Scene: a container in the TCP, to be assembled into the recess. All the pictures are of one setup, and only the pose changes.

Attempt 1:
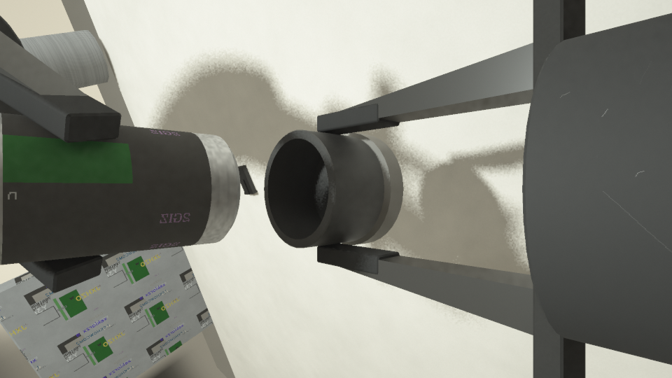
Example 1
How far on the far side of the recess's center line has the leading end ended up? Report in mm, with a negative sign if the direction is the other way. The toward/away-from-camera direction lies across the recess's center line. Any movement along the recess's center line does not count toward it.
0.0
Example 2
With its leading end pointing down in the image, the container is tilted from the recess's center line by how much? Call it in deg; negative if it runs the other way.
0
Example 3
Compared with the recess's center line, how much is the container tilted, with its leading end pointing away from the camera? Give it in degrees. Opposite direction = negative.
0

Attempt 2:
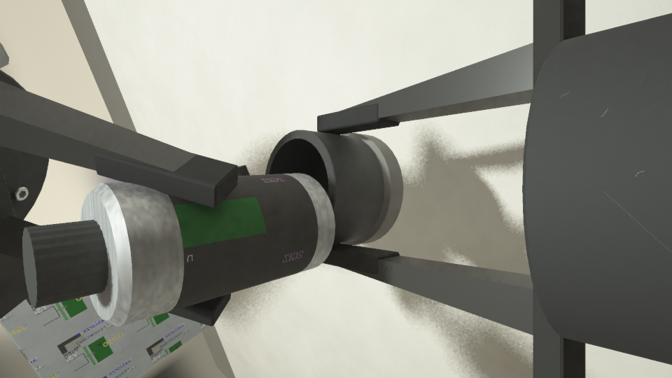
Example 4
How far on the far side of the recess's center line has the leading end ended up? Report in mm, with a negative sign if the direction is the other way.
-7.0
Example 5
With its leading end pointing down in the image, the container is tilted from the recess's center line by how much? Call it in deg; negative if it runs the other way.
-4
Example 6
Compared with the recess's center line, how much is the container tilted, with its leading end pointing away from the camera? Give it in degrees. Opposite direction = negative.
3

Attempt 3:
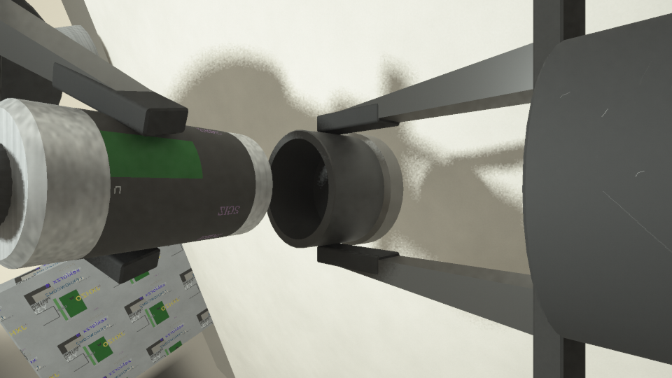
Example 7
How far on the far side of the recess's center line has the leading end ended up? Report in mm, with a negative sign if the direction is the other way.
3.2
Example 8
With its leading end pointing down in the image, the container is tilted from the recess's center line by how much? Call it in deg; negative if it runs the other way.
0
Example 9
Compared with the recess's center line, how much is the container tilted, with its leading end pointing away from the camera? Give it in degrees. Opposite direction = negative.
16

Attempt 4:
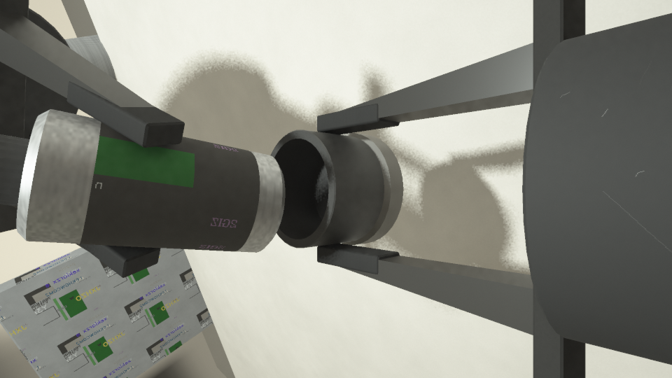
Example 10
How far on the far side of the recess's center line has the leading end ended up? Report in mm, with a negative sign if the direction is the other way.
-0.3
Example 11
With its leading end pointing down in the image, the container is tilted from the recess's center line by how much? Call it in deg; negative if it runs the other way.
8
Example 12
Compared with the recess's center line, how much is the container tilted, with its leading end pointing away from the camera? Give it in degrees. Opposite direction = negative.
-8

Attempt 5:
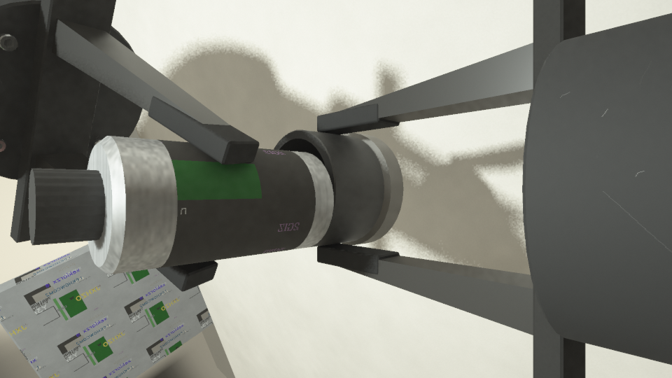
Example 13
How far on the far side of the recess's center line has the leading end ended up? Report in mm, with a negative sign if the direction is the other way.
-6.8
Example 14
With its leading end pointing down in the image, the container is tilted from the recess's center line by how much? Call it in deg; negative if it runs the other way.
0
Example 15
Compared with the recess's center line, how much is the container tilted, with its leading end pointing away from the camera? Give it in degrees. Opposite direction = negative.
0

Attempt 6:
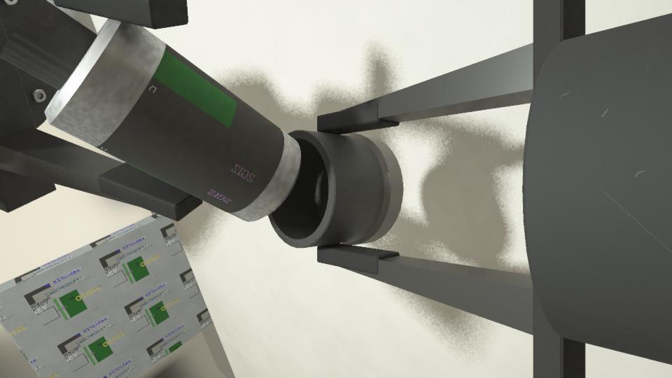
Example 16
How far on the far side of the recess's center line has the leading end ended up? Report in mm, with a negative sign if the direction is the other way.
1.2
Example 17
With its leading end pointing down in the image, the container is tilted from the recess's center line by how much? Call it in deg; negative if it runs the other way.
27
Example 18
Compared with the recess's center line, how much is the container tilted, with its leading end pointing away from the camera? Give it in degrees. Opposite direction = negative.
1

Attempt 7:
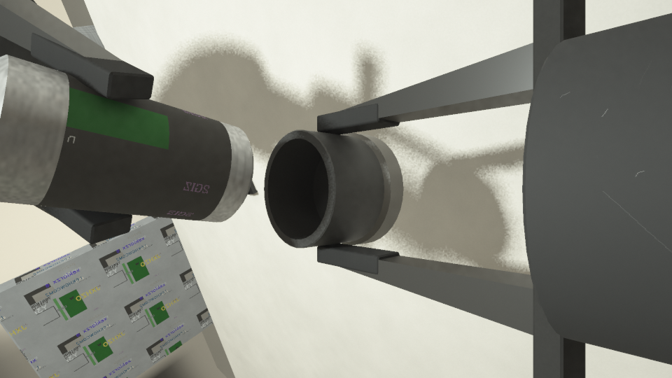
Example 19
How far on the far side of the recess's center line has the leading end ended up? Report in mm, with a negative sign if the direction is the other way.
8.9
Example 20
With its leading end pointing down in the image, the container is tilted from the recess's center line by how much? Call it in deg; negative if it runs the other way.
9
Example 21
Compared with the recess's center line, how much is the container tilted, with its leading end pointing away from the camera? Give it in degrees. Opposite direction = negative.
5

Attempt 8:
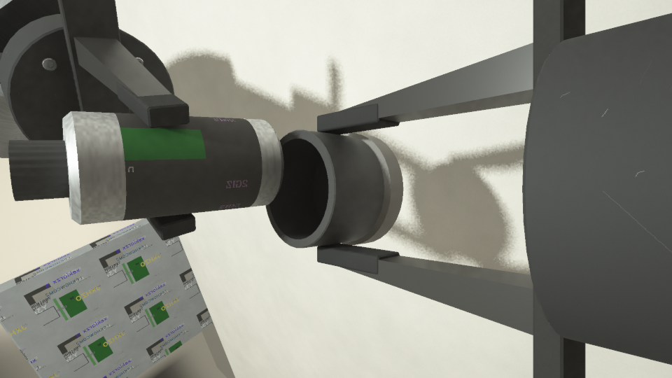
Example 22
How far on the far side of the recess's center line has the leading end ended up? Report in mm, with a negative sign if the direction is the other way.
15.6
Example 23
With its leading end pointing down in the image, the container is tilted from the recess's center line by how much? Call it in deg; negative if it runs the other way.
-4
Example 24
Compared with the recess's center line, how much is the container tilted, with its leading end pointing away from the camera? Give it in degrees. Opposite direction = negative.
-6
